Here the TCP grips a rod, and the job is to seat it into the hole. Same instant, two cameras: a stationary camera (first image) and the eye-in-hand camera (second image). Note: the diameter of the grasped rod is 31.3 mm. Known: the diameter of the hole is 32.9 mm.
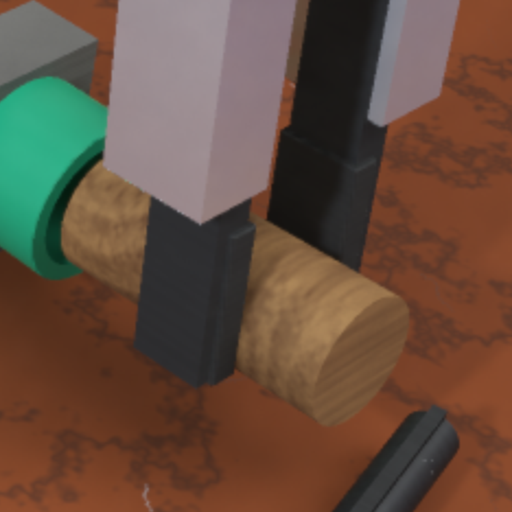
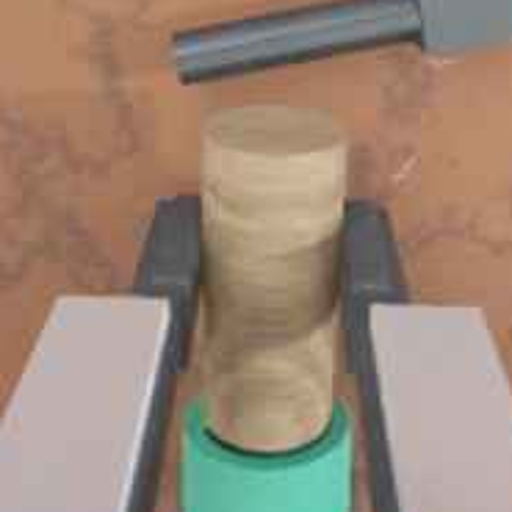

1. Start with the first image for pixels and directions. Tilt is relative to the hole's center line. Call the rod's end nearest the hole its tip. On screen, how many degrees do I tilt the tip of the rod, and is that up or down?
2°, up
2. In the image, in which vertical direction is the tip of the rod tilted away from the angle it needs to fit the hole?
Down
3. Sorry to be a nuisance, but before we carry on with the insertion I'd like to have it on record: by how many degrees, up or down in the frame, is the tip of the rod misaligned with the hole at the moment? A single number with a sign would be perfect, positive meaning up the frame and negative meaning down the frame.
-2°
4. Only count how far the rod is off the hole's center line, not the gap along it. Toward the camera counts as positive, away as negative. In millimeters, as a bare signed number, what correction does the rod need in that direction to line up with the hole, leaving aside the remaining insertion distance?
-1.4
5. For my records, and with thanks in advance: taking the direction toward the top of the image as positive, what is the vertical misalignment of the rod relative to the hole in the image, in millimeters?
+1.5 mm
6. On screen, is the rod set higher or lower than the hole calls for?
higher
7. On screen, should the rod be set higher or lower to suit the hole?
lower
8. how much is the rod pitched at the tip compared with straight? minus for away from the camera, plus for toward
-4°
